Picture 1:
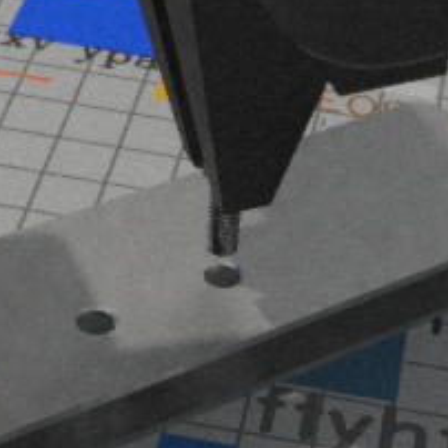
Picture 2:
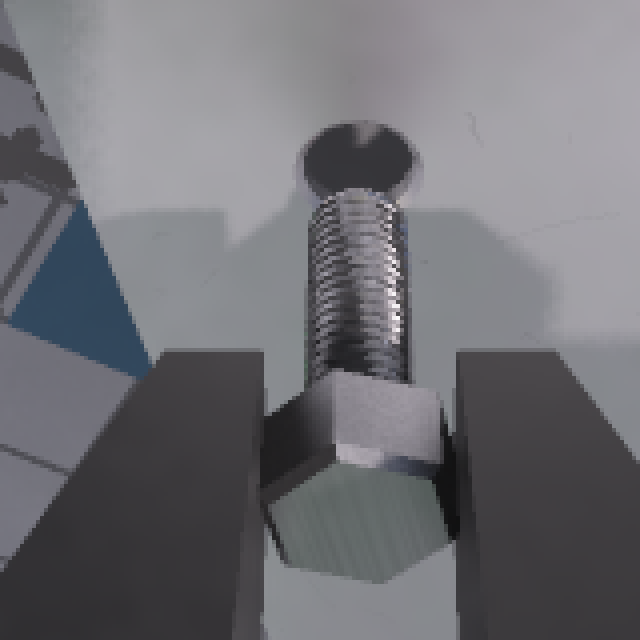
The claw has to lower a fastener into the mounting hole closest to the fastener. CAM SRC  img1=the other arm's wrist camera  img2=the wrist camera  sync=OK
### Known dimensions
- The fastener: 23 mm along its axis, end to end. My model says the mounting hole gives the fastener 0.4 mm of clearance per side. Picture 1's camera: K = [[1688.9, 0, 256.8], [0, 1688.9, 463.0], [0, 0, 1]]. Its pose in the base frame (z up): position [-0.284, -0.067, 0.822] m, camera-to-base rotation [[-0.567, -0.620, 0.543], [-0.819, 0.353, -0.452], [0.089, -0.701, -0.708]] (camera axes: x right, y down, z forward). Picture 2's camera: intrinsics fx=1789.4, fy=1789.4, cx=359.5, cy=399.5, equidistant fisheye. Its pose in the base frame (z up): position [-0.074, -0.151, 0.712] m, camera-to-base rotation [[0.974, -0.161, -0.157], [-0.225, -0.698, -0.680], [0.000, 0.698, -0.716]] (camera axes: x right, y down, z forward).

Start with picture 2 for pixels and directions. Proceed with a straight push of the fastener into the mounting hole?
Not yet. Move the fastener 1 mm away from the camera. Then slide it straight in.
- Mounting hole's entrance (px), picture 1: [222, 274]
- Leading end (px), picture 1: [221, 248]
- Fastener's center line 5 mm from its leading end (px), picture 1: [223, 226]
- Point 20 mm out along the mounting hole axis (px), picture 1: [230, 186]
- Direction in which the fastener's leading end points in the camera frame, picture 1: [-0.09, 0.70, 0.70]
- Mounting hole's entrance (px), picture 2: [359, 173]
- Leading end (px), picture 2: [358, 226]
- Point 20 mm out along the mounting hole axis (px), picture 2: [358, 399]
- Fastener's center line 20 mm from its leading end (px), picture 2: [359, 474]
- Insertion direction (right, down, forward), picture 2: [0.00, -0.70, 0.72]
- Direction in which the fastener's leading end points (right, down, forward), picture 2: [-0.01, -0.70, 0.72]
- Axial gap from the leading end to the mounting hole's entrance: 6 mm
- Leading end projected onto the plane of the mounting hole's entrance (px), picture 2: [358, 163]
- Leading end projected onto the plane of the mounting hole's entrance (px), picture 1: [219, 275]
